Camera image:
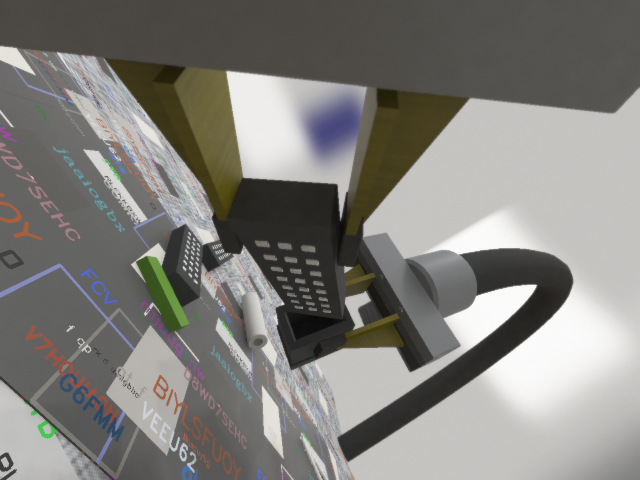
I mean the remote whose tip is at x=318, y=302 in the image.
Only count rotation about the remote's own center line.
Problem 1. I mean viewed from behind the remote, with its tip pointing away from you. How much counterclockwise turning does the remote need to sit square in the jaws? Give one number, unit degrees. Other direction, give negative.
4
